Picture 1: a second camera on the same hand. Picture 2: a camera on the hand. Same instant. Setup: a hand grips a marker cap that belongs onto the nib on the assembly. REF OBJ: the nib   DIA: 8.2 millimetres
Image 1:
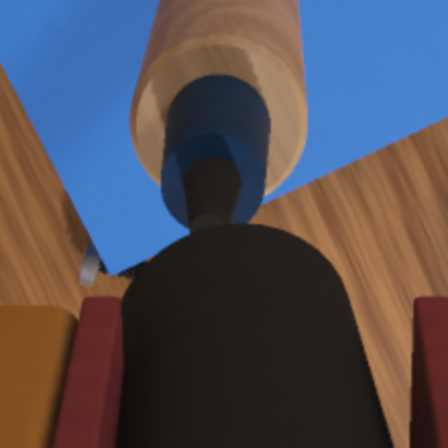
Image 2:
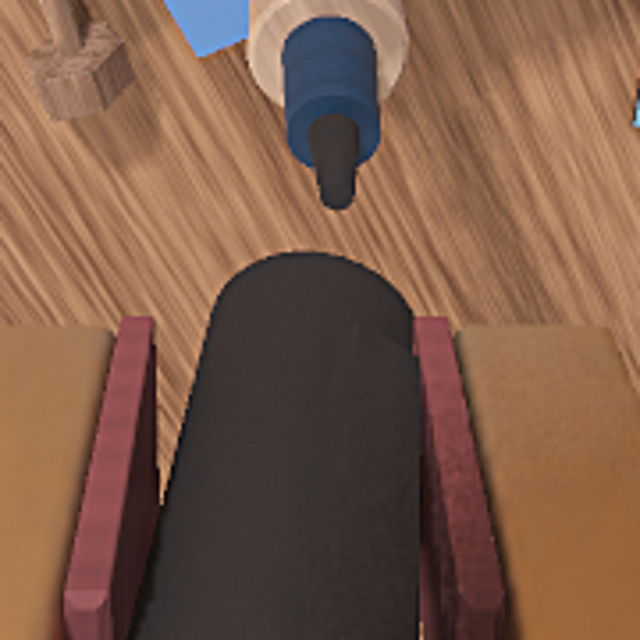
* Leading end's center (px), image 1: [233, 330]
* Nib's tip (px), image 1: [208, 232]
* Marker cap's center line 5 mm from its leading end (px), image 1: [242, 393]
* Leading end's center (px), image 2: [314, 338]
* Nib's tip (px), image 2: [337, 197]
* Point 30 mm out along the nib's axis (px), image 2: [364, 638]
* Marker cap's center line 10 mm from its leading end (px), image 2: [296, 474]
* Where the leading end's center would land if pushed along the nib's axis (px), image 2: [310, 201]
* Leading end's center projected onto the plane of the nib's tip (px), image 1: [237, 226]
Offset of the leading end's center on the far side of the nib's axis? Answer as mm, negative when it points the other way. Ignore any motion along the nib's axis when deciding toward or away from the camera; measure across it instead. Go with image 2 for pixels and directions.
0.3
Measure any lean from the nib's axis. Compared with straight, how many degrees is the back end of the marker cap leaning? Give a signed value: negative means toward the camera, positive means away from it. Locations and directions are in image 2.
-5.7°
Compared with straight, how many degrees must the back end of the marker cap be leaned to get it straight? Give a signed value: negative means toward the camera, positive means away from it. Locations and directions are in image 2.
+5.7°
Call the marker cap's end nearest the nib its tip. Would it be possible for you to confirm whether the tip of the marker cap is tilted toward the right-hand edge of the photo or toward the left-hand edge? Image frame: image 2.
It is tilted toward the right-hand edge.
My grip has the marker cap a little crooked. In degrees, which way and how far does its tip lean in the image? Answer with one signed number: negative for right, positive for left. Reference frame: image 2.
-6.9°
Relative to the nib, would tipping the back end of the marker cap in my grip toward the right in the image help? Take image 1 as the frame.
No
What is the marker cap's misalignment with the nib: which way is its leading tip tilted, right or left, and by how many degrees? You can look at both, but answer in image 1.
Left, 7.5 degrees
